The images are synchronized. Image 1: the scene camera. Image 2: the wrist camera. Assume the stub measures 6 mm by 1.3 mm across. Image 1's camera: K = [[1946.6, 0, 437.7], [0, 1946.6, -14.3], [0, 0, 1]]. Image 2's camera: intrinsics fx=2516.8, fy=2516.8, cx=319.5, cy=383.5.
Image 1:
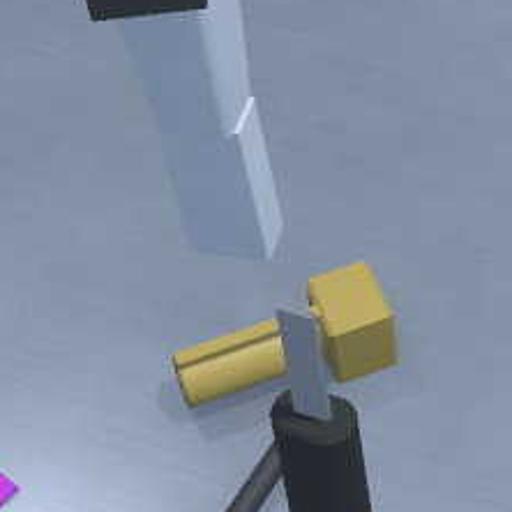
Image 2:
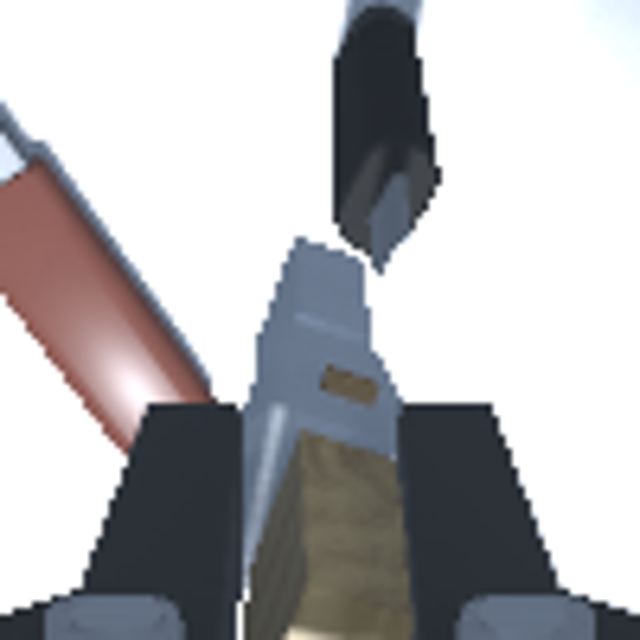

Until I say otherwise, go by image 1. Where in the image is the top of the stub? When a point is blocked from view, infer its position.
(294, 310)
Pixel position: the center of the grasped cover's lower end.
(237, 239)
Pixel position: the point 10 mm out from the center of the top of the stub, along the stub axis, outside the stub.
(286, 265)
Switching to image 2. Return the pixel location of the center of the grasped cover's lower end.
(307, 303)
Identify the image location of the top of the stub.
(393, 269)
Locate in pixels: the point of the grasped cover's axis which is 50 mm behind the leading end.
(319, 511)
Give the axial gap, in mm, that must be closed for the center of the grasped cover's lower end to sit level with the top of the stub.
26.1 mm
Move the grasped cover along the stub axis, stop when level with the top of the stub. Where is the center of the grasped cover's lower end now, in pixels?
(309, 218)
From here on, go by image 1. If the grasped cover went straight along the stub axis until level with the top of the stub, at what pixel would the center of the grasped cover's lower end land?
(261, 360)
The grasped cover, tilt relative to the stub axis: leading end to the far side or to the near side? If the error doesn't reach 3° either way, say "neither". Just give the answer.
neither
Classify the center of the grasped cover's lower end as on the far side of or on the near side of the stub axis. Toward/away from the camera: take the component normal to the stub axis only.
Near side
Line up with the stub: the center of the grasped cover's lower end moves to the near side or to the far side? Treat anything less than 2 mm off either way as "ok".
Far side
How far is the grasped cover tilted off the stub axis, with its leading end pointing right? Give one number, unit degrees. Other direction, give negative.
2
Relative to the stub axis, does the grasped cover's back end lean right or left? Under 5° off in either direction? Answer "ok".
ok
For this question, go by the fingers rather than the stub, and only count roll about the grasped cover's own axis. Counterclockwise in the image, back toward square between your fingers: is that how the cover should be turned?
Yes
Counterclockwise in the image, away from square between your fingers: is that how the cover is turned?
No
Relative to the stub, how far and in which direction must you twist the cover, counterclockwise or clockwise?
Twist it 9° clockwise.
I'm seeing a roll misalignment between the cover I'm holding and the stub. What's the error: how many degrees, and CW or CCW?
9° CCW
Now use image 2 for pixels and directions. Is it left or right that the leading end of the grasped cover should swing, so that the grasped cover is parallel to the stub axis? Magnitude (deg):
Right, 1°
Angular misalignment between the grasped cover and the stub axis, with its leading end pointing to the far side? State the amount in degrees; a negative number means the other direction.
2
